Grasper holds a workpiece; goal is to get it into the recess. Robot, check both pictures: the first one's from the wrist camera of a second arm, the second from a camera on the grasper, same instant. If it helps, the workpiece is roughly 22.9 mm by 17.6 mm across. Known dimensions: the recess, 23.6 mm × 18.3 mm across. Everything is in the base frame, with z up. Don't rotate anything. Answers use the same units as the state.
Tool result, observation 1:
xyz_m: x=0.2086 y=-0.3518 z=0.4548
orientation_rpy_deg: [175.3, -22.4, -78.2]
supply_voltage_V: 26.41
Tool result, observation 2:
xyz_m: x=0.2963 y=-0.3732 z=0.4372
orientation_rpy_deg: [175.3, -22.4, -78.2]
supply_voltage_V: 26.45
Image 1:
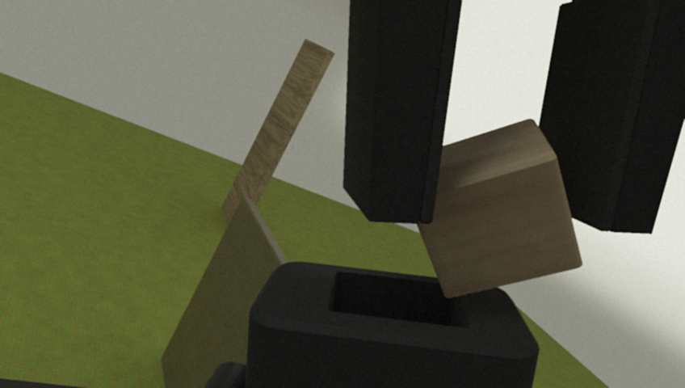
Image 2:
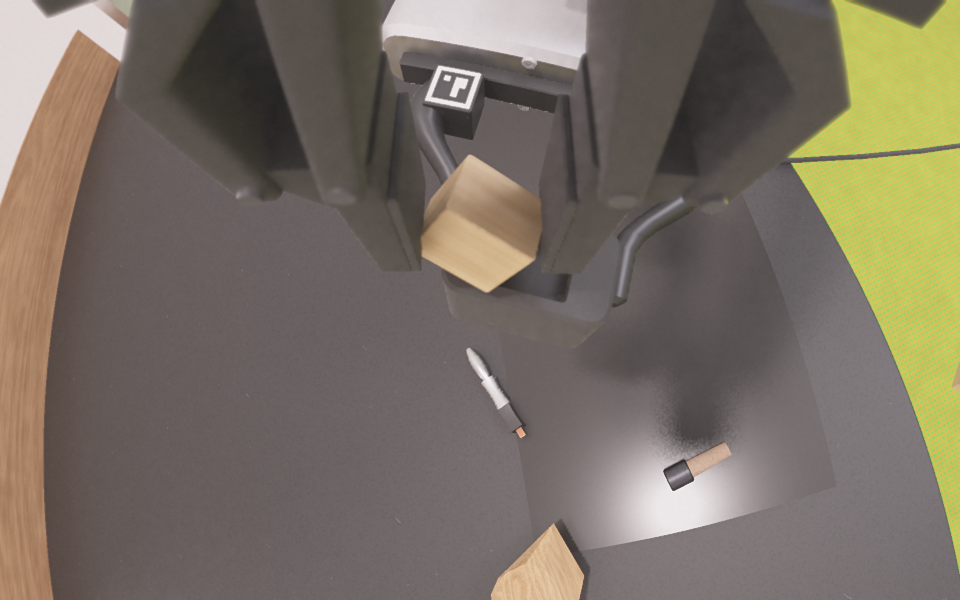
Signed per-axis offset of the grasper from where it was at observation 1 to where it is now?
x=0.0877 y=-0.0214 z=-0.0176

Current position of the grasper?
x=0.2963 y=-0.3732 z=0.4372
